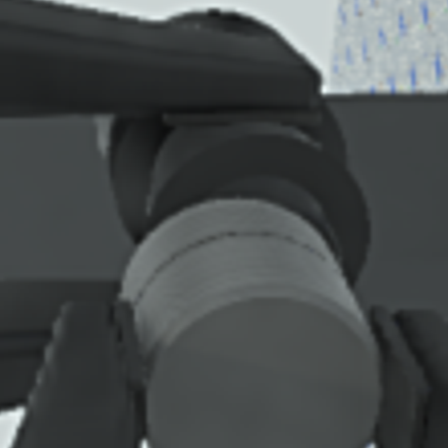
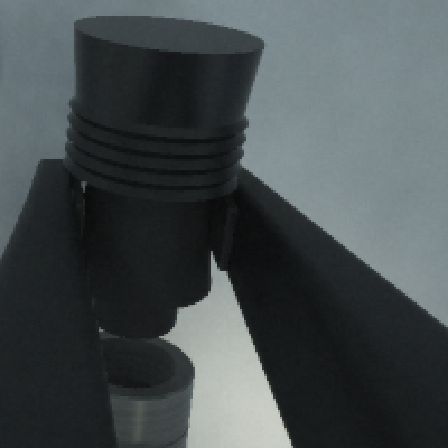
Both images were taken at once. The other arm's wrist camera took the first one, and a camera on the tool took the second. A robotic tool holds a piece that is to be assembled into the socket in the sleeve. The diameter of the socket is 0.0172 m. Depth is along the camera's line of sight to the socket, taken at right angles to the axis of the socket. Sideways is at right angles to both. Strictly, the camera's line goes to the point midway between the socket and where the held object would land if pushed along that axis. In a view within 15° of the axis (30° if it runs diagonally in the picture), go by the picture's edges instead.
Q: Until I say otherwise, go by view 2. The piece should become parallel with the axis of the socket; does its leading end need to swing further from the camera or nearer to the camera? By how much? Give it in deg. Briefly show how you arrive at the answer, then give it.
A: If it were straight, the piece would be seen about 63° from end-on
It's seen about 62° from end-on
Its tail end leans 63 - 62 = 1° nearer to the camera, so its leading end points further from the camera
Final answer: nearer, 1 degree
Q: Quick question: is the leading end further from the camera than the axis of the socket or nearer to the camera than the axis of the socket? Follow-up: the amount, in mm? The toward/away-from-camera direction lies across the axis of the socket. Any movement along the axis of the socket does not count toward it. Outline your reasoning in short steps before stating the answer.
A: View 2: leading end at (130, 317), socket at (128, 361)
View 1: leading end at (269, 273), socket at (229, 300)
Let g be the gap along the axis, d the offset away from view 2's camera, and s the offset to the right in view 2
s ≈ -0.2 mm
In view 2 it looks 8.0 mm out along the axis: 0.86 g + 0.5 d = 8.0
In view 1 it looks 5.1 mm across the axis (right is positive): 0.98 d + 0.19 s = 5.1
Solving: g = 6.3 mm, d = 5.2 mm
Final answer: further, 5.2 mm
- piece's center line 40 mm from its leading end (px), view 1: (218, 147)
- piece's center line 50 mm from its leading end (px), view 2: (165, 48)
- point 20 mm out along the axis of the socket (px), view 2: (136, 259)
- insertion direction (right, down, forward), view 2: [-0.04, 0.95, 0.31]
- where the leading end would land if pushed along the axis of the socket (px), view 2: (128, 346)
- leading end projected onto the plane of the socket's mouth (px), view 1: (278, 296)
